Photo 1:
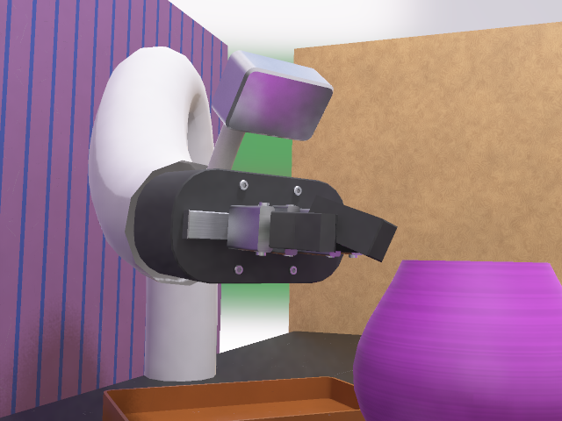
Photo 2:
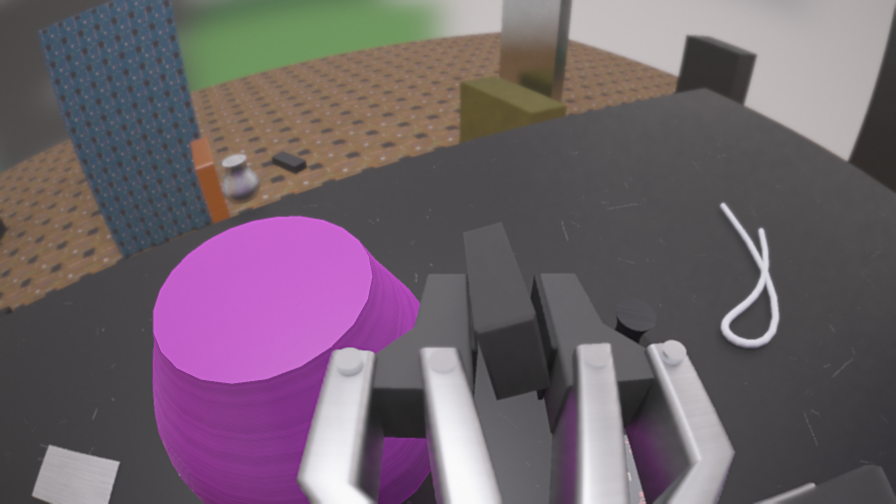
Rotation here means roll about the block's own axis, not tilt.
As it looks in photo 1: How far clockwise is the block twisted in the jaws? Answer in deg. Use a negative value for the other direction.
17

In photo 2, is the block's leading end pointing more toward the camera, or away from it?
away

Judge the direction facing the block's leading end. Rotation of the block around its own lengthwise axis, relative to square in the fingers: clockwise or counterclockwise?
clockwise

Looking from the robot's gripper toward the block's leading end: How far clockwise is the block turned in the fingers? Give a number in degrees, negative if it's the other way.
-17

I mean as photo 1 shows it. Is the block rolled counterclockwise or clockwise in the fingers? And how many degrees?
17° clockwise
